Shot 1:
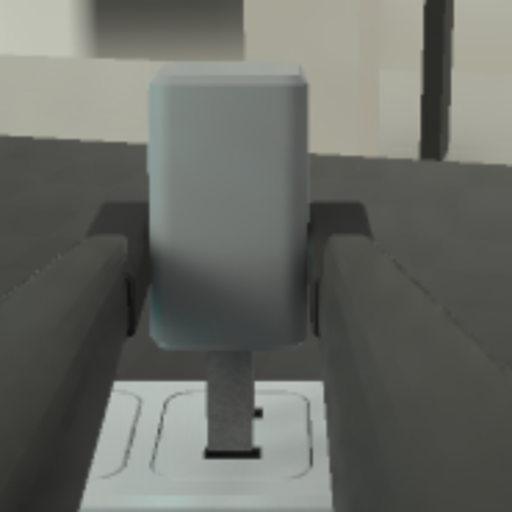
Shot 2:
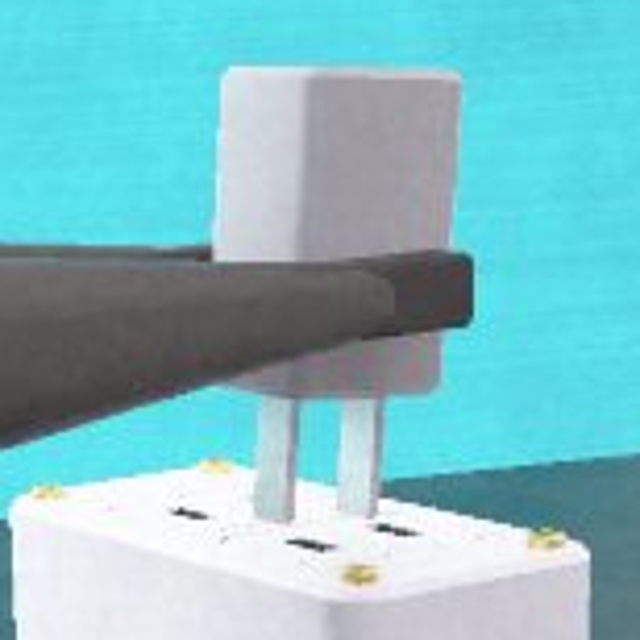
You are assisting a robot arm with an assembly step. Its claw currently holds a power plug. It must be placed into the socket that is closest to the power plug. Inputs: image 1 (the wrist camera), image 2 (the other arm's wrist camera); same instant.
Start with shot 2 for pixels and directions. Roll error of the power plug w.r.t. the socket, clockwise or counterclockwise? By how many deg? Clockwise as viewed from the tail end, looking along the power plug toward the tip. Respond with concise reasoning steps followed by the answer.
Across its tip, its midline runs from (268, 522) to (361, 515)
Matched to the socket, that would run from (267, 522) to (361, 515)
So it's rolled about 0°
=> 0°

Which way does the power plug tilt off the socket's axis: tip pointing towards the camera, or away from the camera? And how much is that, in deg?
Towards, 3°

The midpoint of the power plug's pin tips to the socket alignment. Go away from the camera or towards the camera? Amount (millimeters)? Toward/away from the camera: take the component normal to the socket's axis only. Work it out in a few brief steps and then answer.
Shot 2: tip at (315, 518), socket at (353, 537)
Shot 1: tip at (231, 430), socket at (234, 432)
Let g be the gap along the axis, d the offset away from shot 2's camera, and s the offset to the right in shot 2
s ≈ -4.6 mm
In shot 2 it looks 2.4 mm out along the axis: 0.98 g + 0.2 d = 2.4
In shot 1 it looks -0.4 mm across the axis (right is positive): -0.77 d + 0.64 s = -0.4
Solving: g = 3.1 mm, d = -3.3 mm
=> Away, 3.3 mm

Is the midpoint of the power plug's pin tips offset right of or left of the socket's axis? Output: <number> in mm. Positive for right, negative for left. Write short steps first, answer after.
Tip at (315, 518), socket at (353, 537)
Gap along the axis ≈ 3.1 mm
Pushed straight in, it lands at (315, 543)
Its miss has a component of 37.9 px left
Scale that way ≈ 8.23 px/mm
Offset = 37.9 / 8.23 = 4.6 mm
=> -4.6
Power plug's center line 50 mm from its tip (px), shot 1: (230, 82)
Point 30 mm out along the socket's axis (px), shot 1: (232, 239)
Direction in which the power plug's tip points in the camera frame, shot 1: [0.00, 0.98, 0.17]
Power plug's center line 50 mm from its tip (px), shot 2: (341, 85)
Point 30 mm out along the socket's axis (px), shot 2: (353, 287)
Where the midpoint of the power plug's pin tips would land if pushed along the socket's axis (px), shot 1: (232, 450)

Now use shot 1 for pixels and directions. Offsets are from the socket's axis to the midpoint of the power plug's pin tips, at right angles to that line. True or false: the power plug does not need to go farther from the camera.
False

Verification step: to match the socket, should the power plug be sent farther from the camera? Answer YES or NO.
YES
